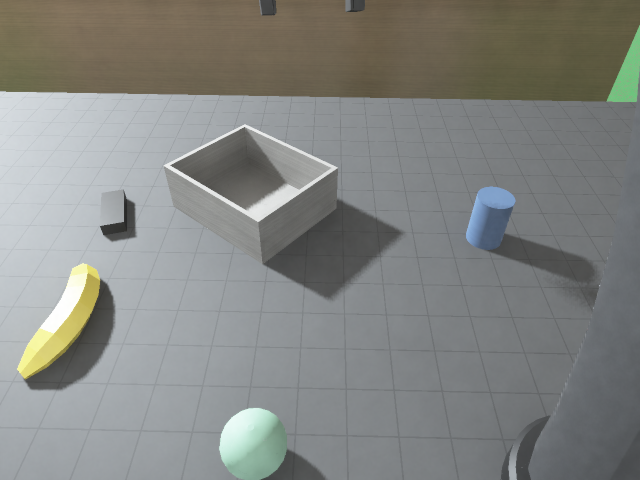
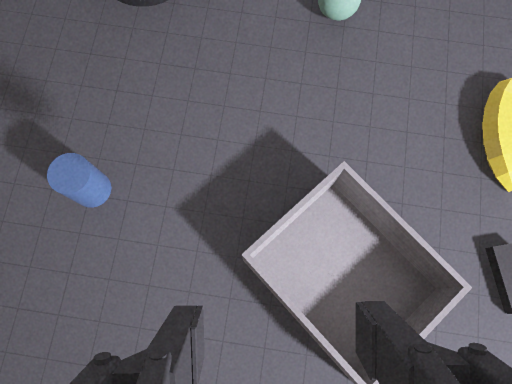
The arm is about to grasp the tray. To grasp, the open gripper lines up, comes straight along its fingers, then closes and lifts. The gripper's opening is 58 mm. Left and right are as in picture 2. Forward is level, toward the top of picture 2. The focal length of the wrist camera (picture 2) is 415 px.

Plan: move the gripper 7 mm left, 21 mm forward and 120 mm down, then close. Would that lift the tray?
No

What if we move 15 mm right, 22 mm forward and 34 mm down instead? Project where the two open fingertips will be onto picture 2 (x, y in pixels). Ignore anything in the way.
[244, 276] and [366, 273]

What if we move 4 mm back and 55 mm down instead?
[216, 331] and [330, 328]

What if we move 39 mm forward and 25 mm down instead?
[212, 237] and [337, 235]

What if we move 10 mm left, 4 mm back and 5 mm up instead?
[174, 342] and [331, 338]

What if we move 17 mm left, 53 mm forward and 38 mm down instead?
[182, 213] and [297, 210]

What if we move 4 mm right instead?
[213, 330] and [364, 326]

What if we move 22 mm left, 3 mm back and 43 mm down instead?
[167, 329] and [287, 326]

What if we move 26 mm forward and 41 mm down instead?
[215, 268] and [332, 265]
